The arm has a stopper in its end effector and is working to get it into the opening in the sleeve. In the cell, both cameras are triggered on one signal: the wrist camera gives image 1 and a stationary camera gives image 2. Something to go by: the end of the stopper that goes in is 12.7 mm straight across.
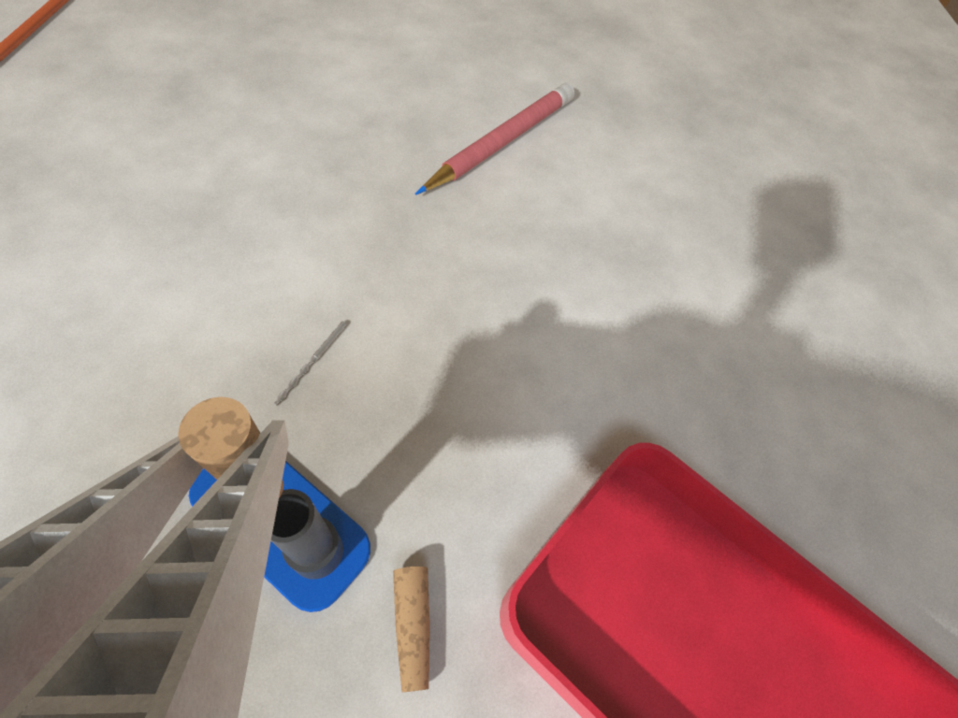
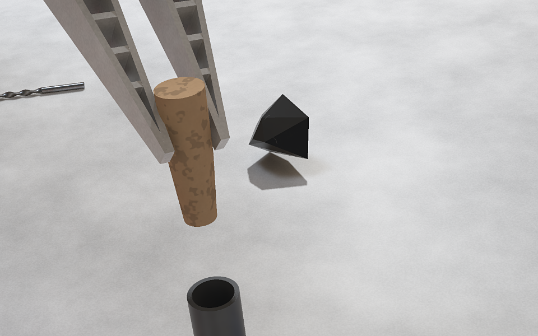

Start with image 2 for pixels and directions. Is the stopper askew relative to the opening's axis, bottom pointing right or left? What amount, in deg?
0 deg

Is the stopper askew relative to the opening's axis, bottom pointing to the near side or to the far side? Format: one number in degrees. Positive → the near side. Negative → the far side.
0
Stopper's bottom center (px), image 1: (264, 488)
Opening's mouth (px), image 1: (286, 515)
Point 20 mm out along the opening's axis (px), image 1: (272, 497)
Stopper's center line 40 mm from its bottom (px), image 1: (216, 429)
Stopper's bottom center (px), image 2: (200, 217)
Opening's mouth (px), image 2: (213, 293)
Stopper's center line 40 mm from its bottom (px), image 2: (179, 91)
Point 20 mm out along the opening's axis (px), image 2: (204, 241)
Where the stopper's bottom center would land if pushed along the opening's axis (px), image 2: (213, 293)
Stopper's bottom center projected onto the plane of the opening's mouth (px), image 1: (286, 515)
